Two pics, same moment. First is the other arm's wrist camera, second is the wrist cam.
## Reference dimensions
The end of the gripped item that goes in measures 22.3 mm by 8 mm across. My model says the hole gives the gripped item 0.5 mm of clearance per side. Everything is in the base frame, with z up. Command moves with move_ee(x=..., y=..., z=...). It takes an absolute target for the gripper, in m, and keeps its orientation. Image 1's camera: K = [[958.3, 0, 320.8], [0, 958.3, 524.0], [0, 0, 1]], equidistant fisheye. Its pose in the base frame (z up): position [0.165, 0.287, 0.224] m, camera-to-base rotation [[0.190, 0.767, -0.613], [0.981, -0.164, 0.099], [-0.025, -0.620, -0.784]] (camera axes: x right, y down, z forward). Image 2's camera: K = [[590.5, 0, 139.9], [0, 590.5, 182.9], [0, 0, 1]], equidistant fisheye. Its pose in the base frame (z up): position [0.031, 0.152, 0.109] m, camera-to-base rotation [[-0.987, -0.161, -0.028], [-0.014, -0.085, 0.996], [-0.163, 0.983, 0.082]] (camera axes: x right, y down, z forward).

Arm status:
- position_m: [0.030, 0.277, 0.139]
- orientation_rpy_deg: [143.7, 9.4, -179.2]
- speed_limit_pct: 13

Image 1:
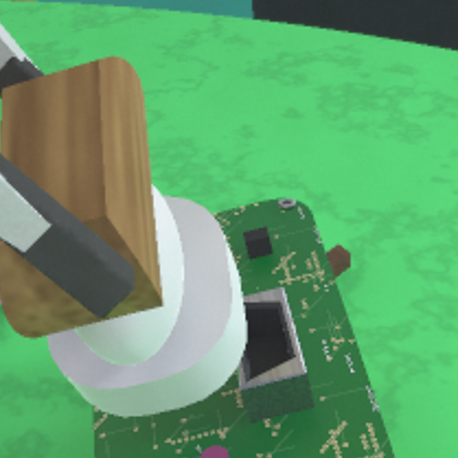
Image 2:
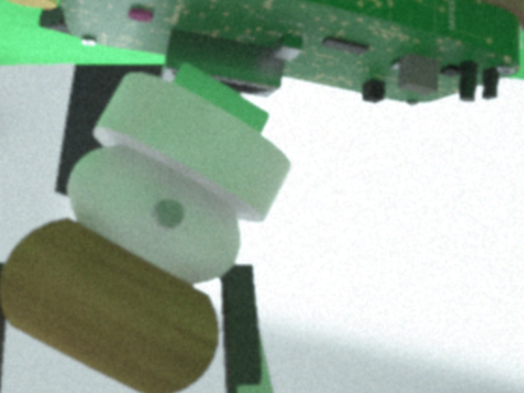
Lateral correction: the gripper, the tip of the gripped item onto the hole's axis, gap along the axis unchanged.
move_ee(x=0.029, y=0.296, z=0.141)
